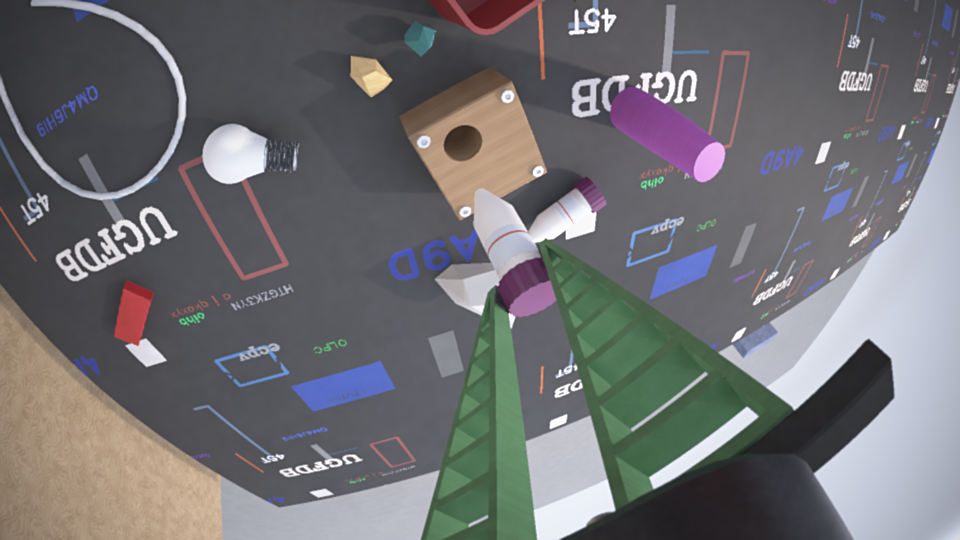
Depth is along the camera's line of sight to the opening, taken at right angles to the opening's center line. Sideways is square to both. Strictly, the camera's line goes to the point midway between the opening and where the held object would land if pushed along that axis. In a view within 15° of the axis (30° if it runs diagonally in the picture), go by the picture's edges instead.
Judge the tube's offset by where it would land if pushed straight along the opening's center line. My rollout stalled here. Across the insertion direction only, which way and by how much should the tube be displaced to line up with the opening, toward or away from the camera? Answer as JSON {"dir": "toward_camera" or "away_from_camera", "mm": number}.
{"dir": "toward_camera", "mm": 12.3}
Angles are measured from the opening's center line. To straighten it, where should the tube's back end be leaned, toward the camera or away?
It should be leaned toward the camera.
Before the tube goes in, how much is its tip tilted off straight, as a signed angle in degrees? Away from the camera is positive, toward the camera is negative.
-13°
